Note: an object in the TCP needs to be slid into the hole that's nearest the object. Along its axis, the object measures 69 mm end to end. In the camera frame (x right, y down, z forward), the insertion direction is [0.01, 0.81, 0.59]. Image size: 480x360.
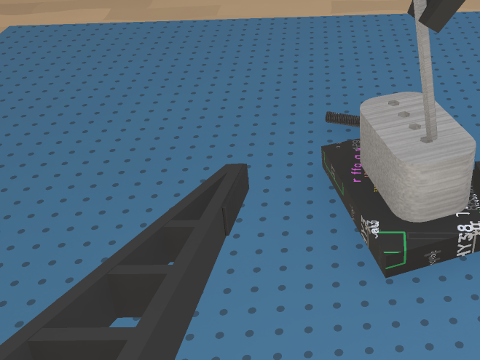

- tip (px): [432, 137]
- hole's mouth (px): [426, 139]
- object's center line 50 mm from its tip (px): [420, 10]
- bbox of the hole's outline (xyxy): [420, 136, 432, 143]
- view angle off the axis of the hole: 58°
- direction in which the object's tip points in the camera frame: [0.15, 0.78, 0.61]
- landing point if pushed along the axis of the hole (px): [432, 138]
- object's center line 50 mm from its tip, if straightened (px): [442, 7]
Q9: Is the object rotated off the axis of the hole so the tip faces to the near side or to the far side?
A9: far side
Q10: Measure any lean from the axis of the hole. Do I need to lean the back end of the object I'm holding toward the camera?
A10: No.
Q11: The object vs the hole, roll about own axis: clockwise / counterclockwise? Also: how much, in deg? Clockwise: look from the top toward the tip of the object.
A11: Unclear from this view: probably between 29° clockwise and 8° counterclockwise. A closer look or another angle would help.
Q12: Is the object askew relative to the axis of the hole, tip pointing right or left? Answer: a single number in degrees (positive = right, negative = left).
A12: 8
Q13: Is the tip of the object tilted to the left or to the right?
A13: The tip is tilted to the right.
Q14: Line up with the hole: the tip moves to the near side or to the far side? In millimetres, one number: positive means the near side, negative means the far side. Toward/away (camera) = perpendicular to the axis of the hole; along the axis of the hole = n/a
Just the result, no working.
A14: 1
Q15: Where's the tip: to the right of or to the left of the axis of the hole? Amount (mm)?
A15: right, 2 mm
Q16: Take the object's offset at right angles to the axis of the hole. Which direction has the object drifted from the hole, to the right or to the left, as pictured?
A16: It has drifted to the right.
